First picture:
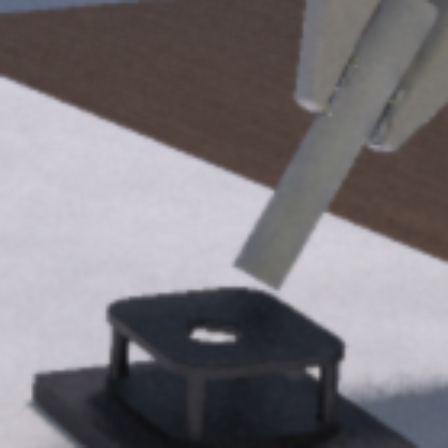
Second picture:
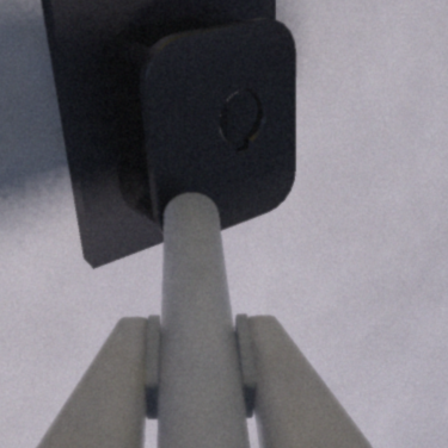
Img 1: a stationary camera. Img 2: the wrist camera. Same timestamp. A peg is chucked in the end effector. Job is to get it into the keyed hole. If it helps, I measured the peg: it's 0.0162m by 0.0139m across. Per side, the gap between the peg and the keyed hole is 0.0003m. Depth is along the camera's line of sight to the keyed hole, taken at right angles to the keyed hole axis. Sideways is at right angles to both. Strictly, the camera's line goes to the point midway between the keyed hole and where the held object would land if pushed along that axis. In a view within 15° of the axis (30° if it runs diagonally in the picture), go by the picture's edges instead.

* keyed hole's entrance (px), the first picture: [213, 330]
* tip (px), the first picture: [255, 278]
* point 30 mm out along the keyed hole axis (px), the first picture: [219, 214]
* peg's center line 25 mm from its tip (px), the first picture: [303, 194]
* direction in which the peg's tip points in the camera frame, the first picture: [-0.49, 0.87, 0.08]
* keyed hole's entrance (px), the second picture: [243, 118]
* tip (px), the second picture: [191, 216]
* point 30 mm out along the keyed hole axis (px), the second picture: [323, 149]
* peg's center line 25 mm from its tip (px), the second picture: [194, 273]
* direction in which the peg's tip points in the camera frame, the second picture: [-0.03, -0.42, 0.91]
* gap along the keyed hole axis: 5 mm
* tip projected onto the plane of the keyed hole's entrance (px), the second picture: [180, 209]
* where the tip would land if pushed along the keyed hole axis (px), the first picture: [254, 298]
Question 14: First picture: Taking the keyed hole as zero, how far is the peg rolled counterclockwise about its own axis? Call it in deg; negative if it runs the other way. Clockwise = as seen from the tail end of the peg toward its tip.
-4.0
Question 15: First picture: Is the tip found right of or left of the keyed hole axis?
right
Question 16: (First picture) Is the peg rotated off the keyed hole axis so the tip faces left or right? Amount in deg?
26.8° left
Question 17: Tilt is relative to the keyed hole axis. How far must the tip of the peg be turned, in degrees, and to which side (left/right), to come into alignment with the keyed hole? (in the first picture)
26.8 degrees, right
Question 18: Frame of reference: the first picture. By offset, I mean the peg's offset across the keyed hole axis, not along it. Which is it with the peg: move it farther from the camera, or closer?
Move it closer to the camera, 28 mm.
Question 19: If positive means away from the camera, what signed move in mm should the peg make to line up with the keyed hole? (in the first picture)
-28 mm
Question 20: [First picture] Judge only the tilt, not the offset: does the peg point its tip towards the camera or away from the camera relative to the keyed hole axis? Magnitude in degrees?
16.7° towards
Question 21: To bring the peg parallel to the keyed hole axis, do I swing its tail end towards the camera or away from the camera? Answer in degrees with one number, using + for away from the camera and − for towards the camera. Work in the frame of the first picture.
-16.7
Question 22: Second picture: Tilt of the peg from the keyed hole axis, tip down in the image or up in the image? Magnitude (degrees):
19.7° up
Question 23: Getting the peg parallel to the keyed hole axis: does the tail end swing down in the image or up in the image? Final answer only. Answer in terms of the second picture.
up
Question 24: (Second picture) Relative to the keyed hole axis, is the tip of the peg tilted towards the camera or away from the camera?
away
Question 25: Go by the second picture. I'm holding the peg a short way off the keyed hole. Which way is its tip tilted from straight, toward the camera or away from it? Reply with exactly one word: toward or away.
away
